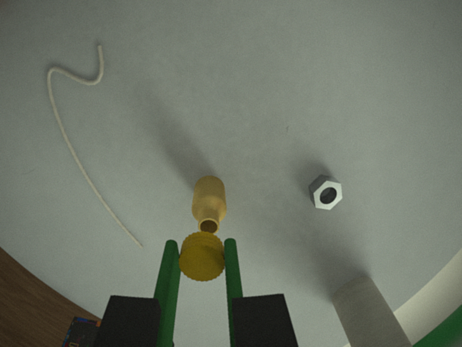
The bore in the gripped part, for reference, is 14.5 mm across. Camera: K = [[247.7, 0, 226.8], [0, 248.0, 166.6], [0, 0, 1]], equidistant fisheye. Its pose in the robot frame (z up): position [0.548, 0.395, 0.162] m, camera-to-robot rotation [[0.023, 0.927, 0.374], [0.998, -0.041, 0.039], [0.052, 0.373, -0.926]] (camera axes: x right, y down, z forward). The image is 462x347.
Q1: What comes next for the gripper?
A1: Swing the gripped part's rear end 7° away from the camera, pivoting on its leading end. Shift the gripped part 2.8 mm right and 16.6 mm away from the camera. Then push it straight on.
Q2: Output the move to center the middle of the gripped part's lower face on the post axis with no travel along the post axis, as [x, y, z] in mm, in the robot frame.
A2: [16.8, 1.2, 0.0]
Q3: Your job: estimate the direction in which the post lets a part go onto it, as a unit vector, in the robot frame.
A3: [0.00, 0.00, -1.00]
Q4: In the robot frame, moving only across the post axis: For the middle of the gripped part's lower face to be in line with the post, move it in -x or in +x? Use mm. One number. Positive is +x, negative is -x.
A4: 16.8
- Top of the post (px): [208, 227]
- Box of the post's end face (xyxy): [197, 218, 219, 235]
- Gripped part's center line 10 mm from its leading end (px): [201, 262]
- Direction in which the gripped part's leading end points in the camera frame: [-0.05, -0.26, 0.97]
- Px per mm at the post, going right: 1.6
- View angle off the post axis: 36°
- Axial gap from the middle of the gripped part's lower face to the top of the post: 41.0 mm
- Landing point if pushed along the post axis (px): [204, 204]
